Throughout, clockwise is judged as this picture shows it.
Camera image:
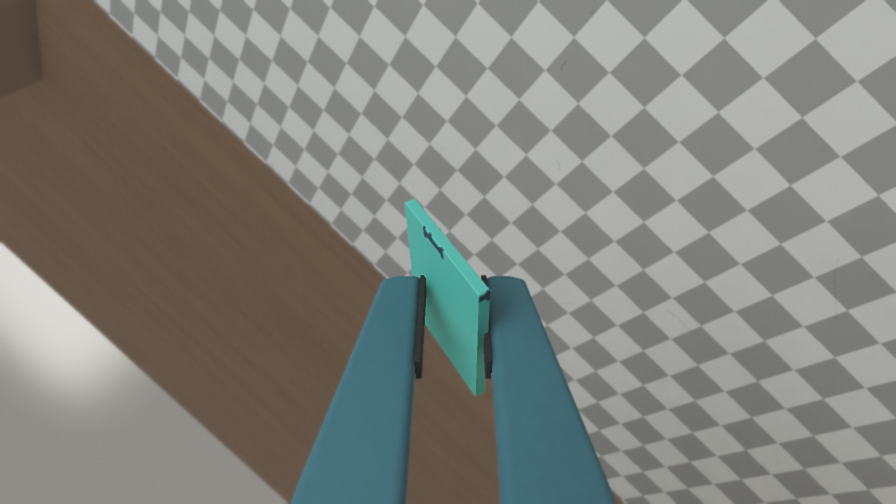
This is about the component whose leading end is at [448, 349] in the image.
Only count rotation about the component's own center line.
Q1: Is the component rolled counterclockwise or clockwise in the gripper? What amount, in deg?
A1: counterclockwise, 31°

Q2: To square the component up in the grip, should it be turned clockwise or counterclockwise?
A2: clockwise
